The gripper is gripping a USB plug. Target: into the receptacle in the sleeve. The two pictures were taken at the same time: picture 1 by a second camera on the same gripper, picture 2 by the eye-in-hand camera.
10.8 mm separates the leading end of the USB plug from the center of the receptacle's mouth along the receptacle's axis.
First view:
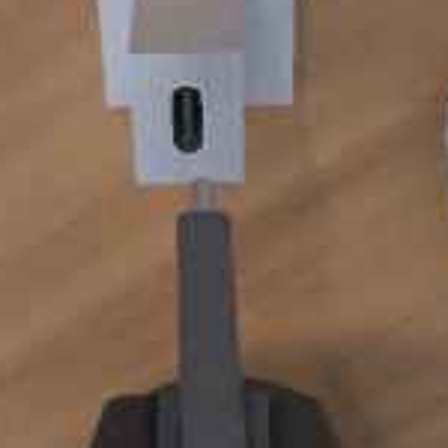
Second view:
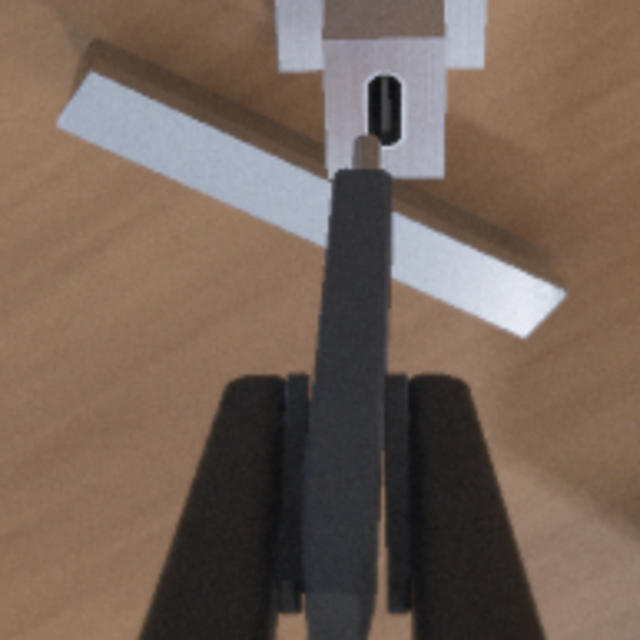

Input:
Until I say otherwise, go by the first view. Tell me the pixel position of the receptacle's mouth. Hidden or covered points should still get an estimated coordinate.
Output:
(187, 120)
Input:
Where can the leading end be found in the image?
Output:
(202, 207)
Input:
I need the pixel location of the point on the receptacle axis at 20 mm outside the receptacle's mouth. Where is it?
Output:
(181, 254)
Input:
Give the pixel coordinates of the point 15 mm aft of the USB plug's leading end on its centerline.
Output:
(206, 320)
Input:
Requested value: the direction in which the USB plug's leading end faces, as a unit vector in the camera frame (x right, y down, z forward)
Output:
[-0.05, -0.55, 0.83]
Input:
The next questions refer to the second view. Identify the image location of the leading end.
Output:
(367, 167)
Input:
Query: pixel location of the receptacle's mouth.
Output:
(385, 110)
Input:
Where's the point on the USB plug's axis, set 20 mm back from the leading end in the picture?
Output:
(355, 337)
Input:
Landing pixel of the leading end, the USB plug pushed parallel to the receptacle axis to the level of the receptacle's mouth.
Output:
(367, 91)
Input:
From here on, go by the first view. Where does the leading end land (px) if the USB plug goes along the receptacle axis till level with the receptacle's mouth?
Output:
(204, 138)
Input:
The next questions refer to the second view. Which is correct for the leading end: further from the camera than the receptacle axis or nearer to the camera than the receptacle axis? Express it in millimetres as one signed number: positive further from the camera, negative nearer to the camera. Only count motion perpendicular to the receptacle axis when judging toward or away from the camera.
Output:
-2
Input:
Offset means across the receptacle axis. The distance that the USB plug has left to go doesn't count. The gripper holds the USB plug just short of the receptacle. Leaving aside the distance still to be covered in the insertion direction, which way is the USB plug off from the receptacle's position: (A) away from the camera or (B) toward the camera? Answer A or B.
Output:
B
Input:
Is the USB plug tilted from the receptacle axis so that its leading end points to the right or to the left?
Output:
right
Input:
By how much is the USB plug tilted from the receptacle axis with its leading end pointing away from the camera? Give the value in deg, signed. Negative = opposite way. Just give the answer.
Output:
1
